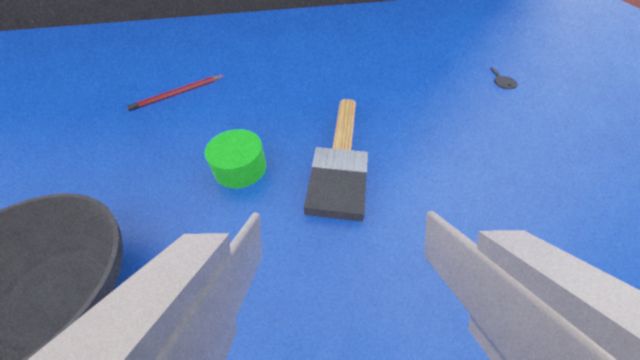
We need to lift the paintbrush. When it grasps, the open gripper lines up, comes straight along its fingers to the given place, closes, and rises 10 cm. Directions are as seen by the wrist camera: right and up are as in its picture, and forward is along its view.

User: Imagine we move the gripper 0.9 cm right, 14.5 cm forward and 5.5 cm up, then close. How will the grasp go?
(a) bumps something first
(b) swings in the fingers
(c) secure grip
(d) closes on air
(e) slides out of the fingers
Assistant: c

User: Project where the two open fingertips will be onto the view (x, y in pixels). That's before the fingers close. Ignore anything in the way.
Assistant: (302, 149) and (378, 148)

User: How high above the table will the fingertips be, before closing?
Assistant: 1.5 cm
